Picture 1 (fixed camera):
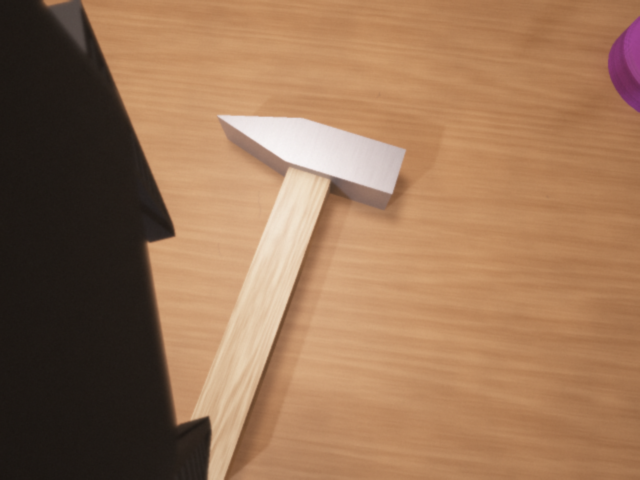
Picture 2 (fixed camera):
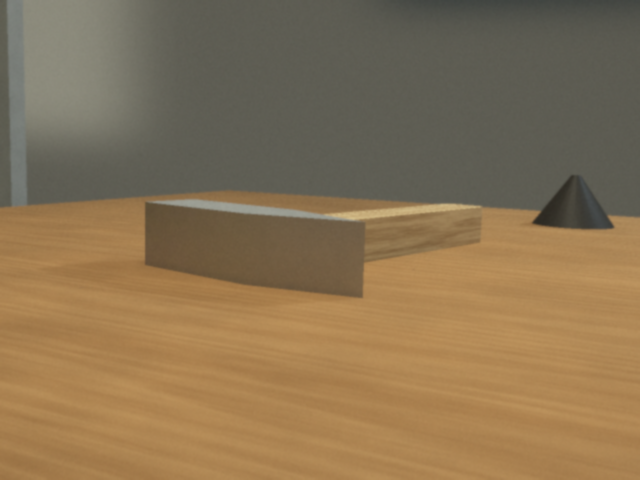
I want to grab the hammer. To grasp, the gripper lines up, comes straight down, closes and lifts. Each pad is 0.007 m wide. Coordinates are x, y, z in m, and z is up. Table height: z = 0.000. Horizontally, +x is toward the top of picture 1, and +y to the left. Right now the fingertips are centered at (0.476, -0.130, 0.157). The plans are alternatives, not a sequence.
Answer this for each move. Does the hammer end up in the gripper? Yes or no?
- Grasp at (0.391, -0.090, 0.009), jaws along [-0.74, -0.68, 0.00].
No
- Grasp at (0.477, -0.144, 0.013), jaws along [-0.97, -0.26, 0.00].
No
